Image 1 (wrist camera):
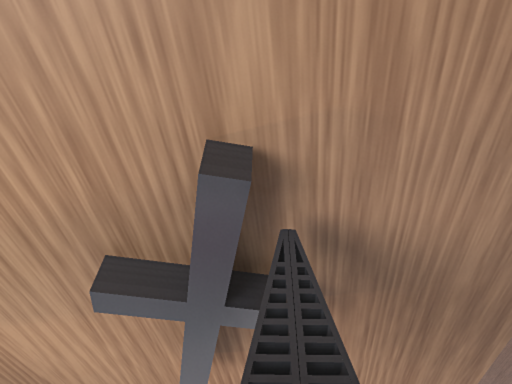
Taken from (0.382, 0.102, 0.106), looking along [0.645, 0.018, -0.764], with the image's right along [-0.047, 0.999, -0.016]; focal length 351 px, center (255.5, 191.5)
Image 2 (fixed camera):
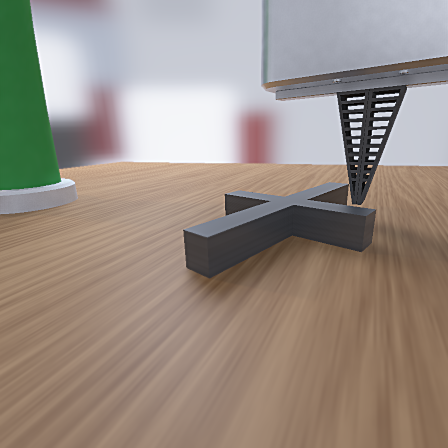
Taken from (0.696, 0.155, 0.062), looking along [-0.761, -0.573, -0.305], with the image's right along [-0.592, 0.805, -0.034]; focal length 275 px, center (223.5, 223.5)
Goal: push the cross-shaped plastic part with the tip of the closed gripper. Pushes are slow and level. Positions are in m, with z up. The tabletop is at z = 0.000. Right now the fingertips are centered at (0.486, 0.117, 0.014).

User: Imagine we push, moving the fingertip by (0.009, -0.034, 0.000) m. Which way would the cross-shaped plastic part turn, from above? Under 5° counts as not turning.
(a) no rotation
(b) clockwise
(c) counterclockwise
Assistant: c

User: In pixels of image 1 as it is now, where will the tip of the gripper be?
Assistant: (202, 255)

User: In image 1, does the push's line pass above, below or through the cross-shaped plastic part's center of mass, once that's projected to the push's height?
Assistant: Above it

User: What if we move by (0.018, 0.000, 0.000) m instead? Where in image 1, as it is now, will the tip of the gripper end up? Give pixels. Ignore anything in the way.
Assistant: (282, 272)

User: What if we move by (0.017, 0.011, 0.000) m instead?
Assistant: (308, 272)

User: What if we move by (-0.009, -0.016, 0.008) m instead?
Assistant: (245, 243)

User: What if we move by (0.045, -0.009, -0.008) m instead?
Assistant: (259, 292)
